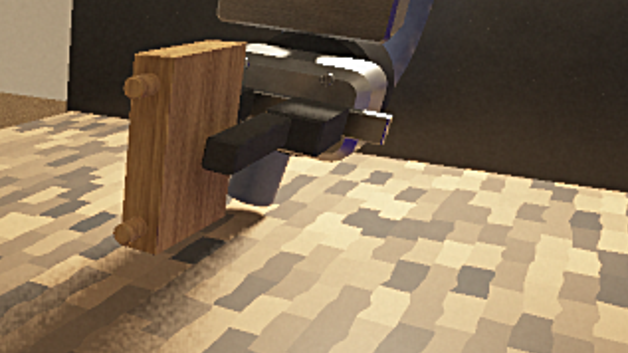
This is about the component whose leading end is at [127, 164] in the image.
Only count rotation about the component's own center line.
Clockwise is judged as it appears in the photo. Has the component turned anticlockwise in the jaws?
Yes
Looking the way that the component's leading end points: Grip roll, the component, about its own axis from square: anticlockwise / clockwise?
Clockwise
